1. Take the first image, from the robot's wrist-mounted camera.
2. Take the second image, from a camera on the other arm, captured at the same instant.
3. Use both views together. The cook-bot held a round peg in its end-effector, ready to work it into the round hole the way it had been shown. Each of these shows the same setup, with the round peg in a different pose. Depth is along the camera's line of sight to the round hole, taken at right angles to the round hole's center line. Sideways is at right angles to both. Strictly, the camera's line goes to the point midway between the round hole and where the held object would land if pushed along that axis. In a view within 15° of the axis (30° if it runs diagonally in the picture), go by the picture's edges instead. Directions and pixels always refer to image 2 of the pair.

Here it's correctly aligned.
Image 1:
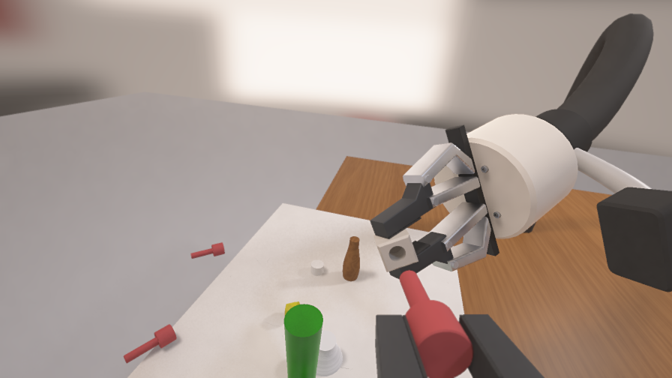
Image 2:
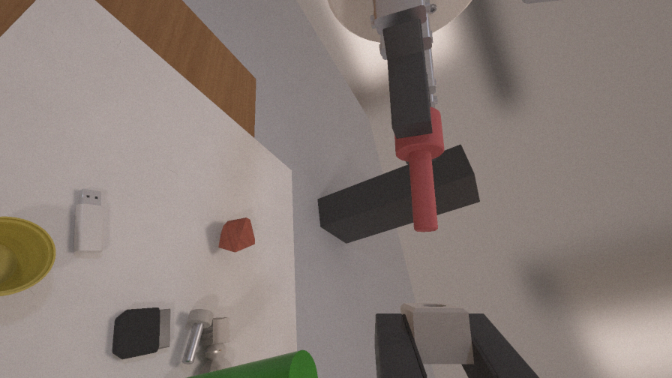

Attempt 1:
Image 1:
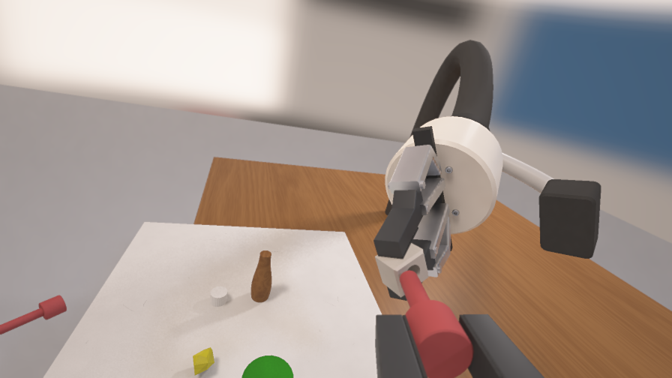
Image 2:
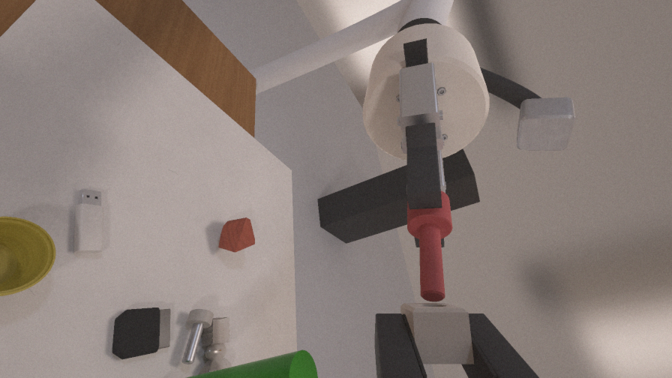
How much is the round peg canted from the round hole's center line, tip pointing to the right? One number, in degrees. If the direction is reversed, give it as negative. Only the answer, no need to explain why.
-2
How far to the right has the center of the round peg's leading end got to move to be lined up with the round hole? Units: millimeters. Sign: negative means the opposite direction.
0

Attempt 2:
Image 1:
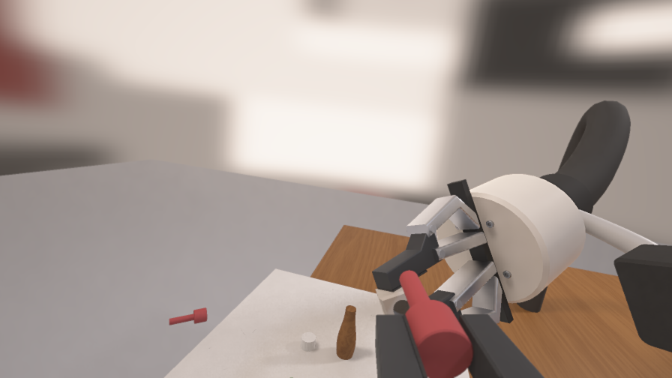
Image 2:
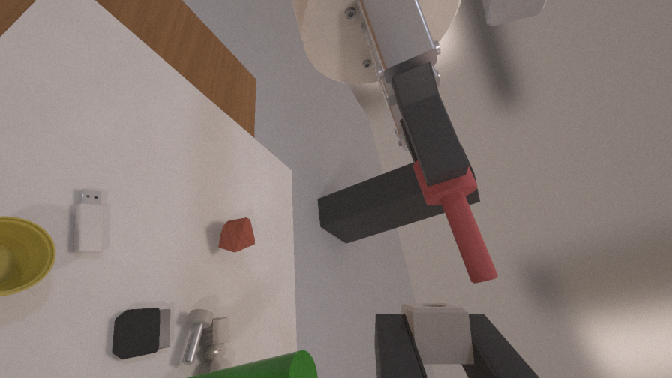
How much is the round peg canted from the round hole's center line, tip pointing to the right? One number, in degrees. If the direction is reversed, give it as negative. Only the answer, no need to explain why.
14
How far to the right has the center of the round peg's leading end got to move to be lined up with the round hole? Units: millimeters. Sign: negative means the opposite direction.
-18

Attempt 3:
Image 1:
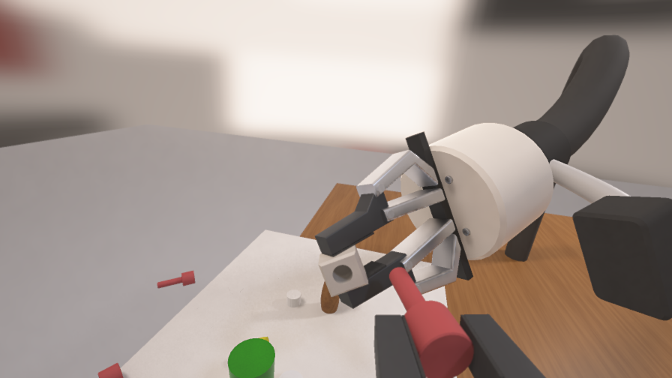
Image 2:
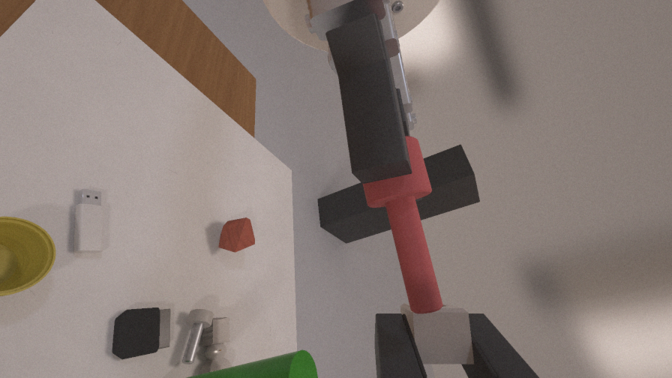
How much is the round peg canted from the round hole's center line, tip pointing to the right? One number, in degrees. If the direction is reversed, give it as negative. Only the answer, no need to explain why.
10
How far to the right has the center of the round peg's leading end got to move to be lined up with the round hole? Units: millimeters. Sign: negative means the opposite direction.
2

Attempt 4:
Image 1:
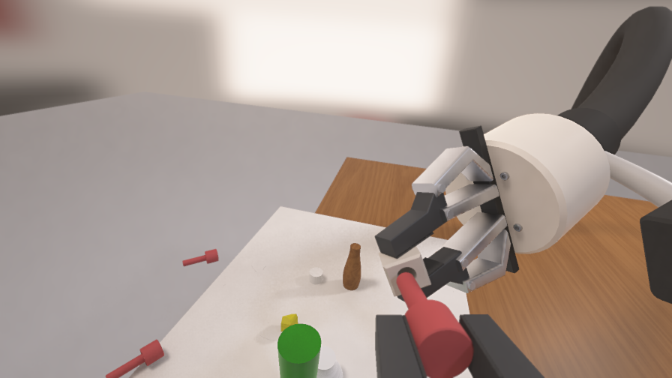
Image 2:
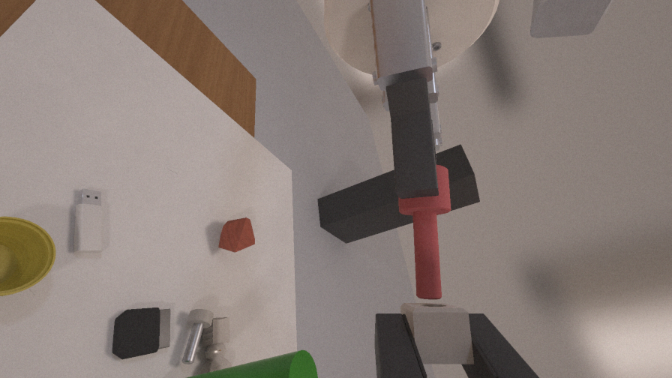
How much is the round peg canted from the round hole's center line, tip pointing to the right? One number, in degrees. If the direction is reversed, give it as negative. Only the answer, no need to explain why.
-2
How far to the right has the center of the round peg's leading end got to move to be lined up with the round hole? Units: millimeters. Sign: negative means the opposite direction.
1

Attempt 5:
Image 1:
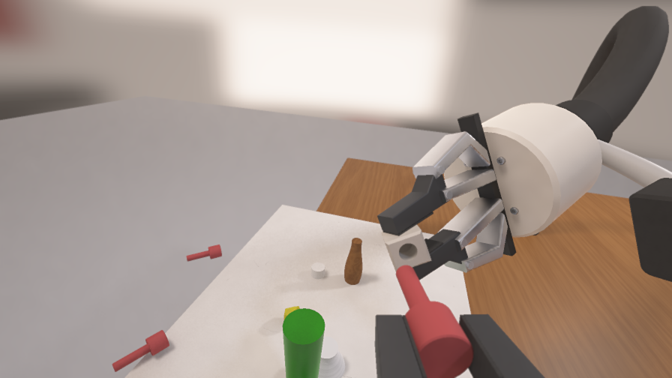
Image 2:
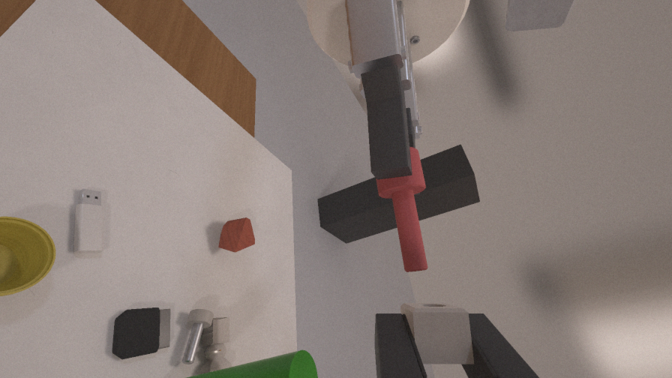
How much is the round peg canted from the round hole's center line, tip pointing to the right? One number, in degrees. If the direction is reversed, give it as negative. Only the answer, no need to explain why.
6
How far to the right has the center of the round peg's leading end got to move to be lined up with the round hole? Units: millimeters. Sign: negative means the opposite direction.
5
